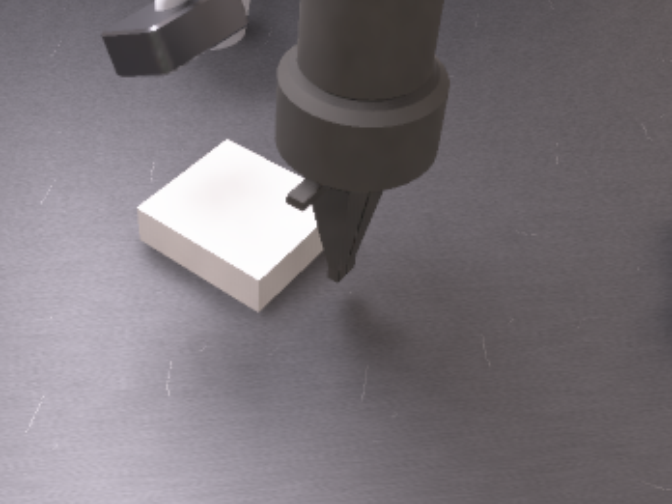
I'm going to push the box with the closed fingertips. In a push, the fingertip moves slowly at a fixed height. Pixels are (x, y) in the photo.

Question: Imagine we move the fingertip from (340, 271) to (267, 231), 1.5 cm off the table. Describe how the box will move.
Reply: It slides along with almost no turn.
